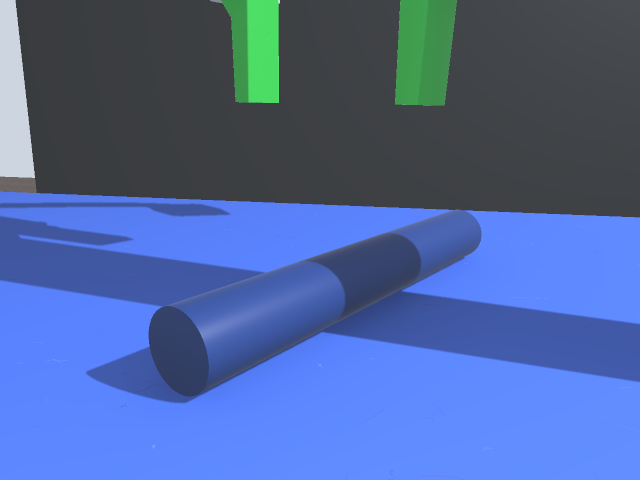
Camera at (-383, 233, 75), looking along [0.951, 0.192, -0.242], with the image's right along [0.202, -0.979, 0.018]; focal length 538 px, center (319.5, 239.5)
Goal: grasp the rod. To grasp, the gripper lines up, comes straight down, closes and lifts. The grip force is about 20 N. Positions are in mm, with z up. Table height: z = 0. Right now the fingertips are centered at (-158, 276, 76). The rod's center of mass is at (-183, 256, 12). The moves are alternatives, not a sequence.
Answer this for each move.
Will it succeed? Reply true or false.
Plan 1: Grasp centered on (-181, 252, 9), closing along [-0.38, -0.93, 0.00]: true
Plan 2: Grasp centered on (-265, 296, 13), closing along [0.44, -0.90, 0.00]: false
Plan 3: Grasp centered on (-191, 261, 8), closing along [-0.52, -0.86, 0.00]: true
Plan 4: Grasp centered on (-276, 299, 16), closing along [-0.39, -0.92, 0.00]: false
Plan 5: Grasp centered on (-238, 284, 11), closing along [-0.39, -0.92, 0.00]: true
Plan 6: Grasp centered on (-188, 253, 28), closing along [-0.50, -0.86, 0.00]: false
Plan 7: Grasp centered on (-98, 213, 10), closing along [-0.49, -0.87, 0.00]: true
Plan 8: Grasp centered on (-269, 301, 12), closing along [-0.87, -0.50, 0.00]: false
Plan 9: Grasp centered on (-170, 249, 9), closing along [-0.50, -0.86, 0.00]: true
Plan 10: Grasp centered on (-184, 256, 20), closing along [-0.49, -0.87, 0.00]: false
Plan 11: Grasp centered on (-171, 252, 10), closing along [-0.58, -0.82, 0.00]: true
